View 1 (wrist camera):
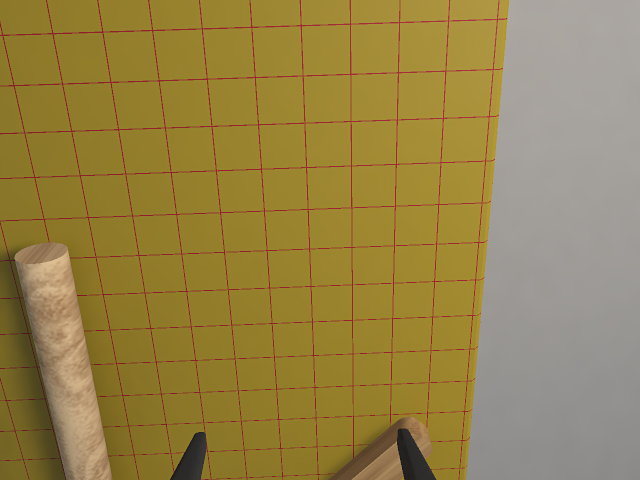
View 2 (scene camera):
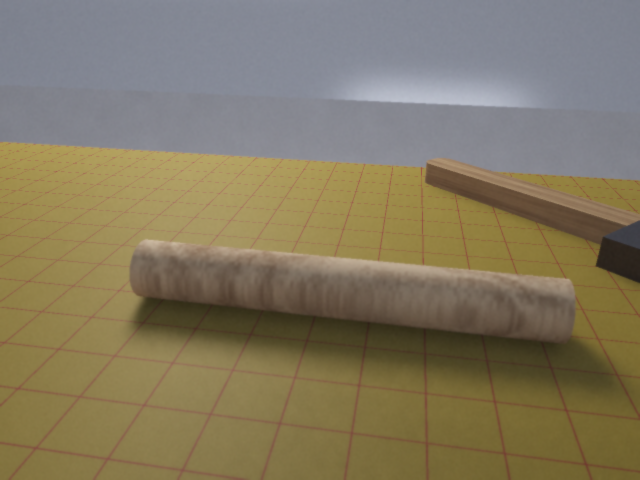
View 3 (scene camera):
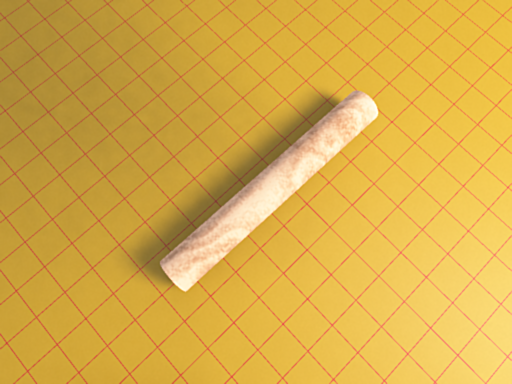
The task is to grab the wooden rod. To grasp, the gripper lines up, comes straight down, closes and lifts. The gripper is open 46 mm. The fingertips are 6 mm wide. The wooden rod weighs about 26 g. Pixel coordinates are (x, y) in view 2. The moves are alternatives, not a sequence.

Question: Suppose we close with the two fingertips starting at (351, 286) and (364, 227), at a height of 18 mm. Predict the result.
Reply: It slips out as the fingers close.

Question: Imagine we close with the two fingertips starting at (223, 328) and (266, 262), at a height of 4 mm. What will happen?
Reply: It's held firmly, and lifts cleanly.

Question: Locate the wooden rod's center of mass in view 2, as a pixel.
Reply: (341, 288)

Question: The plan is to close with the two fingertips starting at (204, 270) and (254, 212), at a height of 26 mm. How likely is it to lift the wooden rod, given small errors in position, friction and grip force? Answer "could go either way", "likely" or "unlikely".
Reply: unlikely

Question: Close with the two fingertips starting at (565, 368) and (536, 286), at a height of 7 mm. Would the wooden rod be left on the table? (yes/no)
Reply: no

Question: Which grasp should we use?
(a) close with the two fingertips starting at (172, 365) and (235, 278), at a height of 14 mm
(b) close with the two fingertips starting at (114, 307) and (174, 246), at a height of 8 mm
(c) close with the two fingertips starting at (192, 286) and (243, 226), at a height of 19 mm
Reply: (b)
